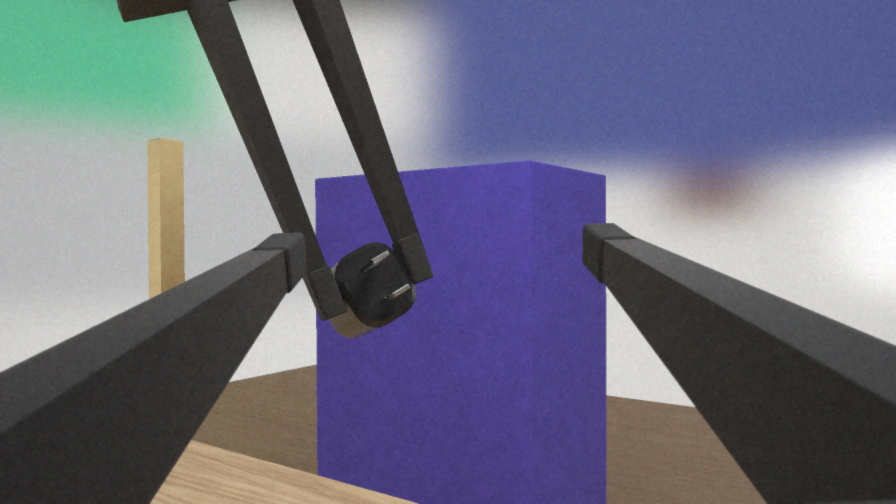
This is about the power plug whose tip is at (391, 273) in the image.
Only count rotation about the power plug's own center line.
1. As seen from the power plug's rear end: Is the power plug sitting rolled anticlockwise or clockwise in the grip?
clockwise

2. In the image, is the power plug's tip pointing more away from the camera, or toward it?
toward
